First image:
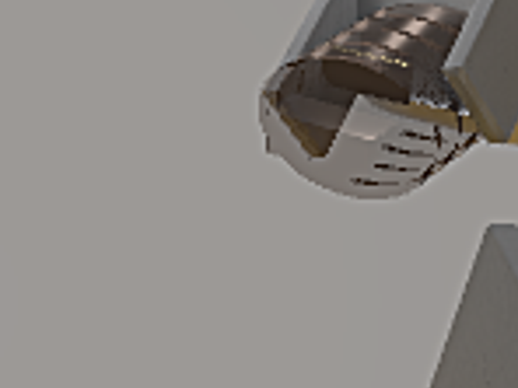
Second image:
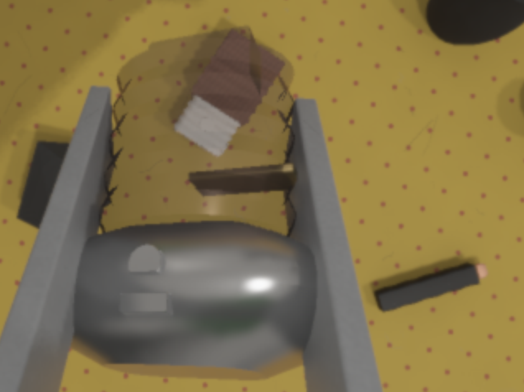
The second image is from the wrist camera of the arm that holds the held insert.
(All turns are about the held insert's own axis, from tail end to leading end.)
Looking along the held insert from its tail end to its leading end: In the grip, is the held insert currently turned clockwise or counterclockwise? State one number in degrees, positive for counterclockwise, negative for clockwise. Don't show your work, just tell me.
21

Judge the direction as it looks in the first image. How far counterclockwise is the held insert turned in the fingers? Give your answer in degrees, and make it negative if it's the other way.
-21

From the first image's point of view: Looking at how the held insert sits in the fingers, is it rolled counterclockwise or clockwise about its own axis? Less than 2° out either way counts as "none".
clockwise

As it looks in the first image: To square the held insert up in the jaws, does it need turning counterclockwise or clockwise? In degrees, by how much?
counterclockwise, 21°
